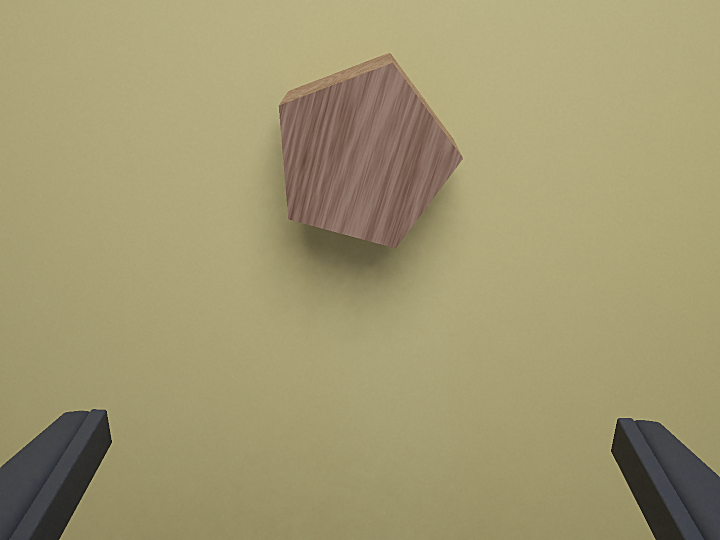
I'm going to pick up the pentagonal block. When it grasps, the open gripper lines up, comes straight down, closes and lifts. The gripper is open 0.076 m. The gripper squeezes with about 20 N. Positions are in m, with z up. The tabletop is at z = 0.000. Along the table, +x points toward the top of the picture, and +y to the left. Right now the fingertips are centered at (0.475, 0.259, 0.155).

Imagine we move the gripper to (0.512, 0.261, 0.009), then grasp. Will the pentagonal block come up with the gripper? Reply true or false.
false
